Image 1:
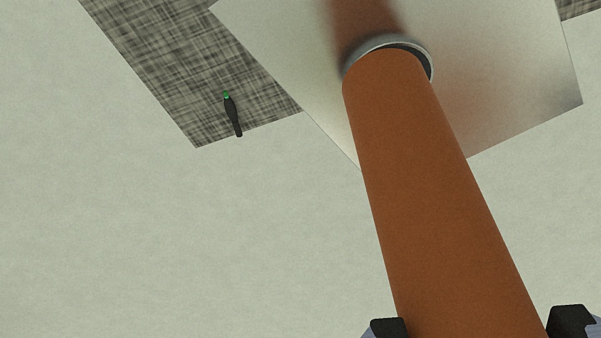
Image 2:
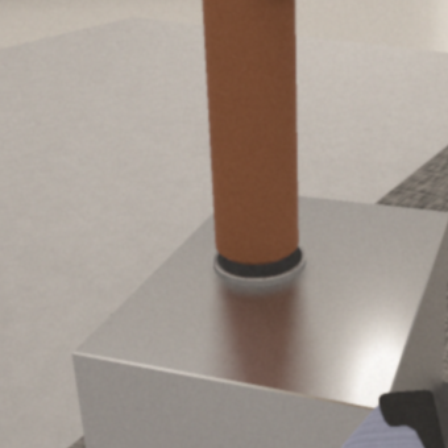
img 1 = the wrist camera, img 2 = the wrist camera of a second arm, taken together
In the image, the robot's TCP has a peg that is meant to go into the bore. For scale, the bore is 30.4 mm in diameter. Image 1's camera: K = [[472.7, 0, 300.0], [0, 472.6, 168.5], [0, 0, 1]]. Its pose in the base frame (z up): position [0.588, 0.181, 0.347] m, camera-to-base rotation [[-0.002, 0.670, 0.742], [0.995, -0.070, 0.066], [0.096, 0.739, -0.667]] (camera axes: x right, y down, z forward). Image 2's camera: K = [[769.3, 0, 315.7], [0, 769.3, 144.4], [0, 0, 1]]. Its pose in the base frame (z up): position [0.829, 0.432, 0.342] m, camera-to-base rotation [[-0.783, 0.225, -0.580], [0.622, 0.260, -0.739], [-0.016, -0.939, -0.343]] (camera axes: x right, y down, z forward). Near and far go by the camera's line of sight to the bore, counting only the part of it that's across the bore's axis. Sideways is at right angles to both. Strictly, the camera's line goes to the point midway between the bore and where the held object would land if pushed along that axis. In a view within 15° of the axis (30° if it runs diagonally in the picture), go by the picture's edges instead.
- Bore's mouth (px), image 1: [390, 81]
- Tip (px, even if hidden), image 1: [381, 80]
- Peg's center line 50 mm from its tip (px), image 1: [418, 184]
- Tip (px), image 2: [257, 247]
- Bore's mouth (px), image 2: [259, 256]
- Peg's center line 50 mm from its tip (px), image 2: [252, 114]
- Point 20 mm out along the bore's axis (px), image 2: [257, 204]
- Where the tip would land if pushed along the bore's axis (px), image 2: [257, 251]
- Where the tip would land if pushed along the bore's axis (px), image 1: [380, 78]
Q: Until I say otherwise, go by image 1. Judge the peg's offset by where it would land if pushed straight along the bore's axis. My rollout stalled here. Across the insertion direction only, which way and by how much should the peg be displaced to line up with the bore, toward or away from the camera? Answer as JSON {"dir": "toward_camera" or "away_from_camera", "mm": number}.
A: {"dir": "away_from_camera", "mm": 3}
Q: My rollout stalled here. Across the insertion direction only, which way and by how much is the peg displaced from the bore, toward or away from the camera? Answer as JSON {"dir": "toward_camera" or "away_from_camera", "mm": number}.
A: {"dir": "toward_camera", "mm": 3}
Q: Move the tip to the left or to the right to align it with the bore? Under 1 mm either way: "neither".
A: Right
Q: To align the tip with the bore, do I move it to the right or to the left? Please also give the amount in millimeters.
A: Right, 3 mm
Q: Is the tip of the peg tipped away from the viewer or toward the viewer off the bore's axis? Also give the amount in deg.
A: Away, 1°
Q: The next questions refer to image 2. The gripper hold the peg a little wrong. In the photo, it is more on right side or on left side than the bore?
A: Left side
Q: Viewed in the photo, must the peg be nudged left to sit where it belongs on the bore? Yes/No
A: No
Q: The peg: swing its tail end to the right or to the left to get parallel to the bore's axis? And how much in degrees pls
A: Left, 1°
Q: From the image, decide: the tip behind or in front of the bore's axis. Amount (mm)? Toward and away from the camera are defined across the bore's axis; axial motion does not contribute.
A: Behind, 4 mm
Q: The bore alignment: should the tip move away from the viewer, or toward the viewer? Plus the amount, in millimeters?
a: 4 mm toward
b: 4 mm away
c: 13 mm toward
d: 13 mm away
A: a
